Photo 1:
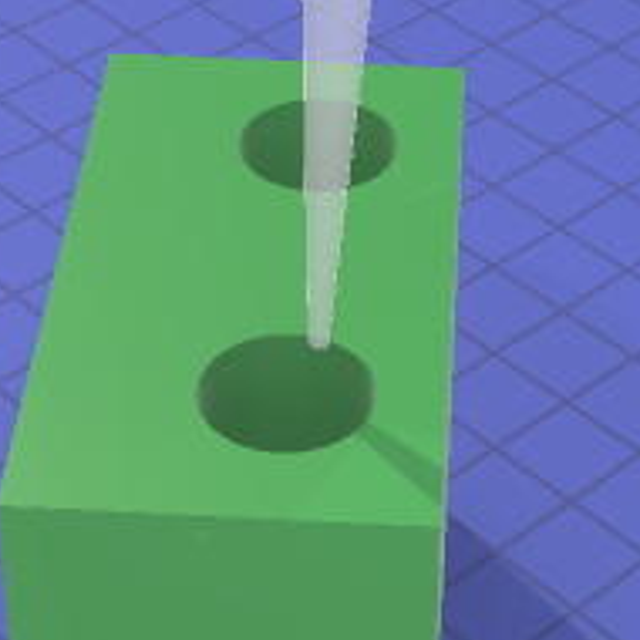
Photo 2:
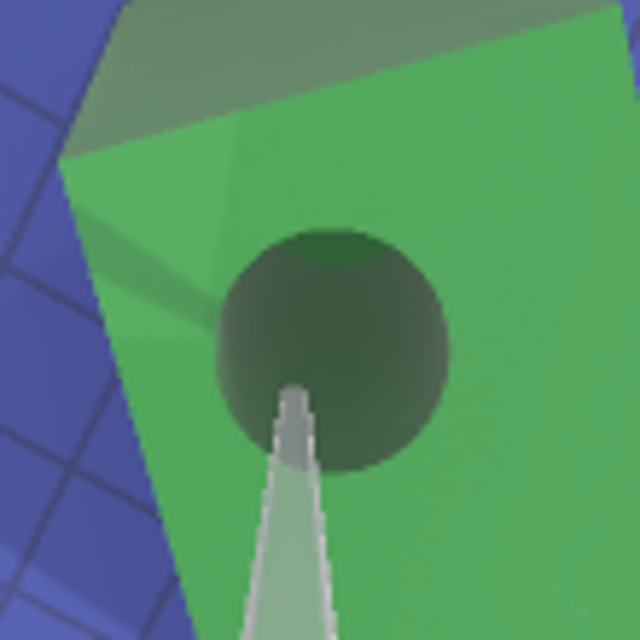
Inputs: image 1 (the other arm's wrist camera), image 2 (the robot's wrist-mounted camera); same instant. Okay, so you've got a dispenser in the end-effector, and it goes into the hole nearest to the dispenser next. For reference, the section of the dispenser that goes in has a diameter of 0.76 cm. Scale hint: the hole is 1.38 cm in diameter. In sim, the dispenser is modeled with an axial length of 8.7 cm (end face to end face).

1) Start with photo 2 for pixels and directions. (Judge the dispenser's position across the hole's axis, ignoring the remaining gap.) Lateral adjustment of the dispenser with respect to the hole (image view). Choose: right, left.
Right
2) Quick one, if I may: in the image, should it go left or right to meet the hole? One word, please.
right
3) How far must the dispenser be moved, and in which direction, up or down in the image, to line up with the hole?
1 mm up
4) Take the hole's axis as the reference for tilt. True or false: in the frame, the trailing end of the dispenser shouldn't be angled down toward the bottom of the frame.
True
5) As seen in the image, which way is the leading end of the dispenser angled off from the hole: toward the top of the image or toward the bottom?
top
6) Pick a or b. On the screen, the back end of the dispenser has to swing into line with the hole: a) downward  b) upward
b
